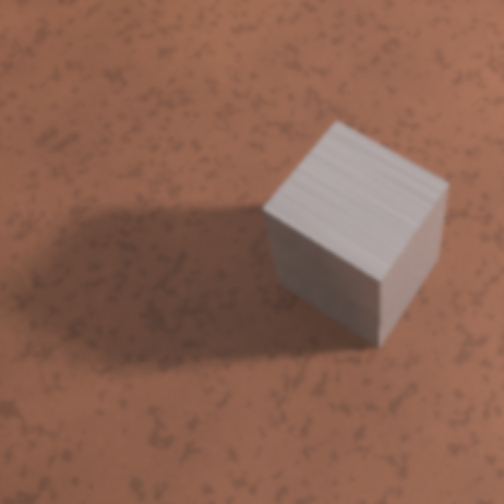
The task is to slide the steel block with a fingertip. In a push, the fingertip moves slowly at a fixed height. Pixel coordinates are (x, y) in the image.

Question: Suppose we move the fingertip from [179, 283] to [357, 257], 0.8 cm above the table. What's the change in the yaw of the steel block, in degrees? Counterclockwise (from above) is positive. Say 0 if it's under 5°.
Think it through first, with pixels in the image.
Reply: In the image, it goes mostly right.
The center of mass is at [358, 236]. Projected to the push's height, it's at [358, 257].
The push's line passes through the center of mass.
Pushing right, through the center of mass, slides it with almost no turn.
Answer: 0
